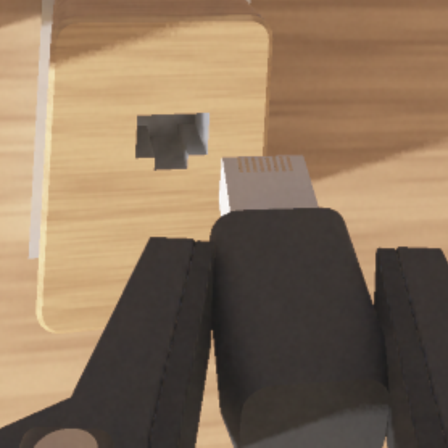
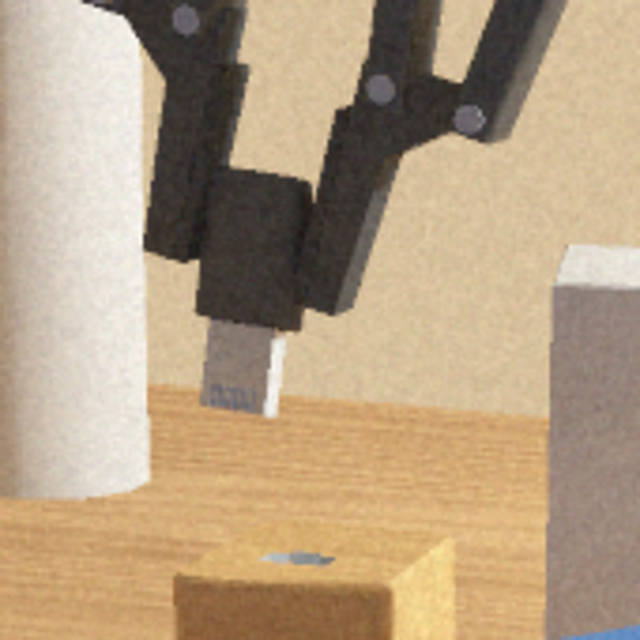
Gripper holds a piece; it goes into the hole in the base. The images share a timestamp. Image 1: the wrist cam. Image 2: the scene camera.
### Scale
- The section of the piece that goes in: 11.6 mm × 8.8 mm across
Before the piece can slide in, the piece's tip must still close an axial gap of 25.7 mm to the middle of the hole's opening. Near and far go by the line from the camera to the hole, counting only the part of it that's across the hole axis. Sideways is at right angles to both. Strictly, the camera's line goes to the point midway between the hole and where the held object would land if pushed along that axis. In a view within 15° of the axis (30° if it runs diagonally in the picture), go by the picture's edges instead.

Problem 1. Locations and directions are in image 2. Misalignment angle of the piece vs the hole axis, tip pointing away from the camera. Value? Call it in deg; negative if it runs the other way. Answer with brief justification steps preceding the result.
If it were straight, the piece would be seen about 80° from end-on
It's seen about 89° from end-on
Its tail end leans 89 - 80 = 9° further from the camera, so its tip points nearer to the camera
=> -9

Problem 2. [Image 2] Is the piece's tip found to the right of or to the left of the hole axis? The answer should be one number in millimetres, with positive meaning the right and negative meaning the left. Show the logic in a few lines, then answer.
Tip at [237, 411], hole at [297, 559]
Gap along the axis ≈ 25.7 mm
Pushed straight in, it lands at [240, 558]
Its miss has a component of 57.2 px to the left
Scale that way ≈ 5.77 px/mm
Offset = 57.2 / 5.77 = 9.9 mm
=> -9.9

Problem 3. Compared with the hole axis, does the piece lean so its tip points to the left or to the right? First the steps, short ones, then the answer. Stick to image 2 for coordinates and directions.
Tip at [237, 411]
30 mm back along its center line: [258, 235]
If it were straight, that would be at [233, 233]
The difference has a component of 24.5 px to the right
At about 6.02 px/mm, that's 24.5 / 6.02 = 4.1 mm
Its tail end leans asin(4.1 / 30) = 8° that way, so its tip points to the left
=> Left
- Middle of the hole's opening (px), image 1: [172, 135]
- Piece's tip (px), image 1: [260, 176]
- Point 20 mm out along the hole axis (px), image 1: [189, 186]
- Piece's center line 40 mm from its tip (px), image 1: [314, 426]
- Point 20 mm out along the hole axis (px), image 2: [296, 446]
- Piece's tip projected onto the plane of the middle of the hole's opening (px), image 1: [228, 113]

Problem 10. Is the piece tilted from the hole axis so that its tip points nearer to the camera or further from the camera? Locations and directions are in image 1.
Nearer

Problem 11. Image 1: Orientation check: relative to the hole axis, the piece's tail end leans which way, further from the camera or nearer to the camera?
Further

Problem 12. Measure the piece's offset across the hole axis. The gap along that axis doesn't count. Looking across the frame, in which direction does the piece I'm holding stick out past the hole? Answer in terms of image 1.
To the right.

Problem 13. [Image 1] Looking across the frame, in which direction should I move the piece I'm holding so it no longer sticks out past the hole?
To the left.

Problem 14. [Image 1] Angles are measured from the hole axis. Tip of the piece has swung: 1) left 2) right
2
